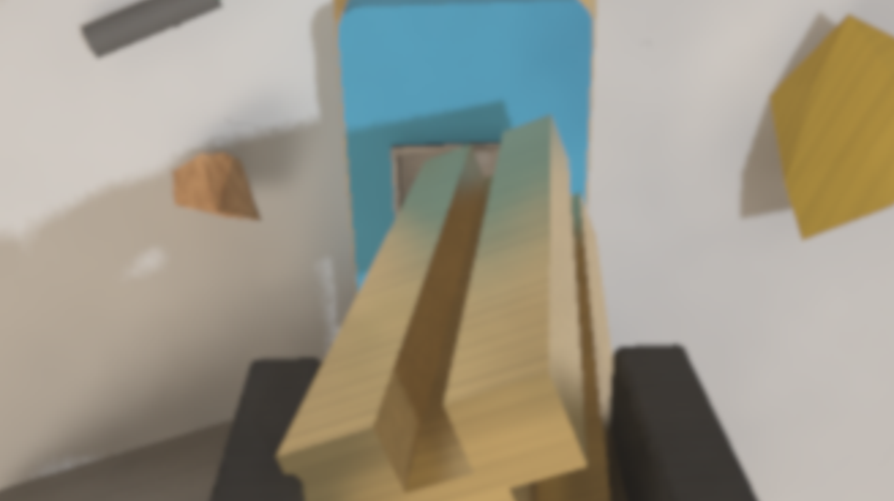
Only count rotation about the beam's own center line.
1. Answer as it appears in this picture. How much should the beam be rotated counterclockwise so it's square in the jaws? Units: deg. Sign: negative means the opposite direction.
-21

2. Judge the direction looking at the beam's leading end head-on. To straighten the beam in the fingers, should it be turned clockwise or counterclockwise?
Counterclockwise
